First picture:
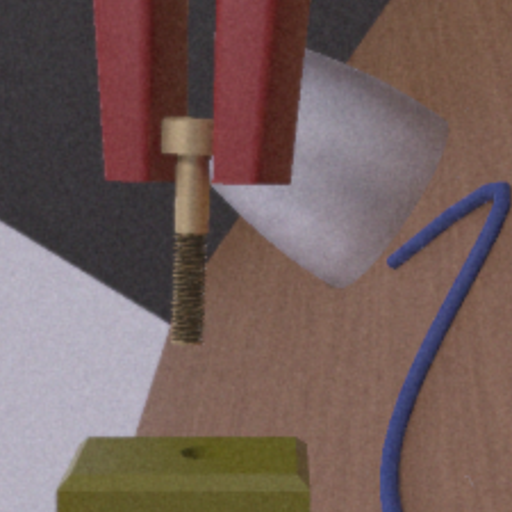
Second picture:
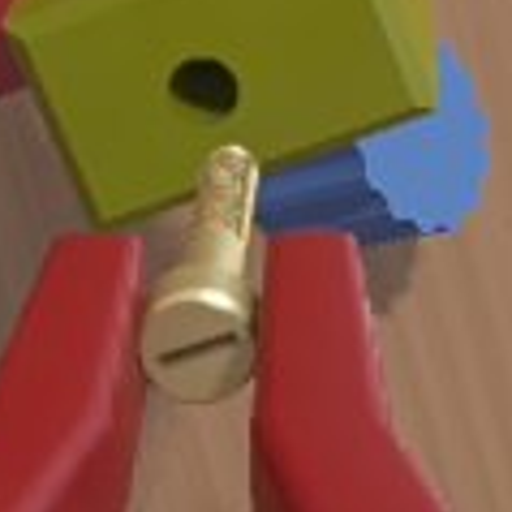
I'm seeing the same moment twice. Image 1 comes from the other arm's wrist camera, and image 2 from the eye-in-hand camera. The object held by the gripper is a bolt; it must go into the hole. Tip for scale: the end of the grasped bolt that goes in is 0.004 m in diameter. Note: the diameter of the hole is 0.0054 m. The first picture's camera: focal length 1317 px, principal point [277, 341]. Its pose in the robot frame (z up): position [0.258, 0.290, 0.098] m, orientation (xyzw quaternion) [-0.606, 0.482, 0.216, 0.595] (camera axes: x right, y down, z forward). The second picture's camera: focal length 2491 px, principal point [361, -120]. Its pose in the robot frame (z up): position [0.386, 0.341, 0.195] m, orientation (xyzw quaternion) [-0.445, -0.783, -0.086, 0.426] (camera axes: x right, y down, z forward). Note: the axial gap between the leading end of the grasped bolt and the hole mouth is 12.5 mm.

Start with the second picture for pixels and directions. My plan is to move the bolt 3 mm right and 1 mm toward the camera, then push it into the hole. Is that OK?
Not yet. That move goes the wrong way. Swing the bolt's tail end 4 degrees toward the camera, pivoting on its leading end. Move the bolt 3 mm left and 1 mm toward the camera. Then slide it straight in.
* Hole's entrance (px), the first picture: [203, 452]
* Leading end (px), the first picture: [187, 342]
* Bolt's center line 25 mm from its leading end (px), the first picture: [195, 125]
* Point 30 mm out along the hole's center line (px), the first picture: [200, 194]
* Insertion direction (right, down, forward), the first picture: [0.00, 0.98, 0.21]
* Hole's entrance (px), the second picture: [203, 91]
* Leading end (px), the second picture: [229, 172]
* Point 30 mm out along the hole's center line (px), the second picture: [171, 244]
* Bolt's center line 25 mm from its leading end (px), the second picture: [198, 345]
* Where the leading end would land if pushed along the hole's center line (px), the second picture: [239, 113]
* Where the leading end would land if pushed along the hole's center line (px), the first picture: [188, 446]
